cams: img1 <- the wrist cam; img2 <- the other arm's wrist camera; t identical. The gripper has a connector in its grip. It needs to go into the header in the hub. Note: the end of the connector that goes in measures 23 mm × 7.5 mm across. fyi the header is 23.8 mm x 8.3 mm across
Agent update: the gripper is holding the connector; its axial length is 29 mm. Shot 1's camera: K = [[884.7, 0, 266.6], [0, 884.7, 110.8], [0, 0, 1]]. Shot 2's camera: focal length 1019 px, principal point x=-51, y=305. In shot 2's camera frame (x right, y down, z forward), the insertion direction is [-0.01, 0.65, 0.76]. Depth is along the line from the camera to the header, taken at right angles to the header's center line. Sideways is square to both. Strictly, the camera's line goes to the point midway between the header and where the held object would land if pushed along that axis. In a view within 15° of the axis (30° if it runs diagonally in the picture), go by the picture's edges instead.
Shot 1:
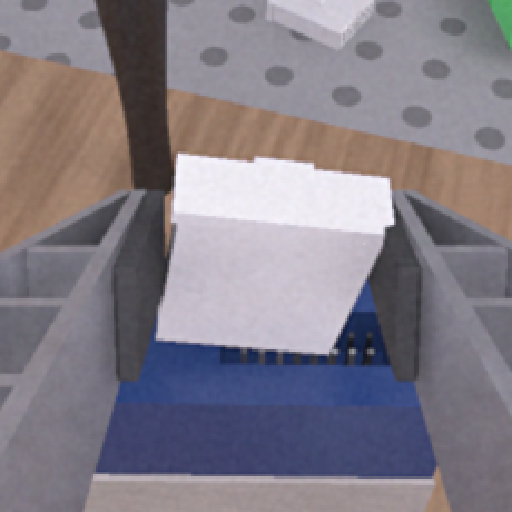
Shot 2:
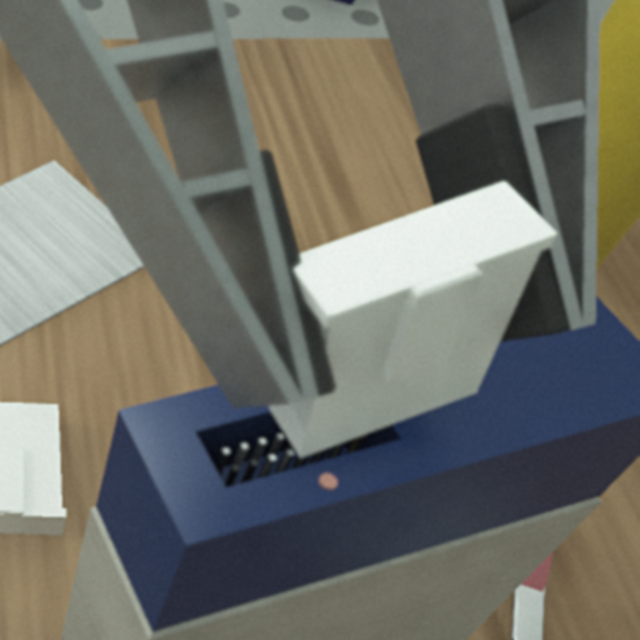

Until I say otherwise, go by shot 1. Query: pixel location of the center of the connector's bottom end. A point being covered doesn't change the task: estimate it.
x=243, y=322
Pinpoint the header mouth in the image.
x=307, y=337
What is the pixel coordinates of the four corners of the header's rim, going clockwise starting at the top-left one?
x=222, y=309, x=391, y=311, x=397, y=366, x=220, y=363
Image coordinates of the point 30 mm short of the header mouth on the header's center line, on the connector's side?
x=320, y=204
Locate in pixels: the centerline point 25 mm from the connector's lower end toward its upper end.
x=279, y=214
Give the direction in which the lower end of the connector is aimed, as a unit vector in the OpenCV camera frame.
[-0.18, 0.67, 0.72]
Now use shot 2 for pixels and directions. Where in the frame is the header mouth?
x=298, y=435
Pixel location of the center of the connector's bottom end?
x=371, y=401
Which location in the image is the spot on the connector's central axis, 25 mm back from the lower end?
x=411, y=271
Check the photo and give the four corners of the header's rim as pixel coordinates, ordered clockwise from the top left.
x=195, y=431, x=364, y=386, x=401, y=439, x=226, y=487
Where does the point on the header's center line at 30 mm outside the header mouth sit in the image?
x=378, y=270
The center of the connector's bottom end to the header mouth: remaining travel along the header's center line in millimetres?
4 mm
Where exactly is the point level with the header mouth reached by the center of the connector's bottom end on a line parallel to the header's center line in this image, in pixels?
x=361, y=418
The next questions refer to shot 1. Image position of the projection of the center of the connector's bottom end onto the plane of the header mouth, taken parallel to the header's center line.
x=243, y=335
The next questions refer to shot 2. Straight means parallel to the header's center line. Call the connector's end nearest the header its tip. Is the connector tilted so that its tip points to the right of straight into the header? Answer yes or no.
yes
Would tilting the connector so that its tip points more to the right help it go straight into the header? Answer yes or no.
no
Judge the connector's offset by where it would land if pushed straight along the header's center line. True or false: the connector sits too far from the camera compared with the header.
True
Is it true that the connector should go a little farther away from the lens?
No
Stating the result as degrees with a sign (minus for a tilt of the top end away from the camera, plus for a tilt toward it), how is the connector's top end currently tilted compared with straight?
+7°
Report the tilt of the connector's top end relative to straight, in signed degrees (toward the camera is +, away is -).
+7°
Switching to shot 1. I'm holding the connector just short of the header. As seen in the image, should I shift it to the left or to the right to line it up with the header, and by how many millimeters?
To the right, 9 mm
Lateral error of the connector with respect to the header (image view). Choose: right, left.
Left
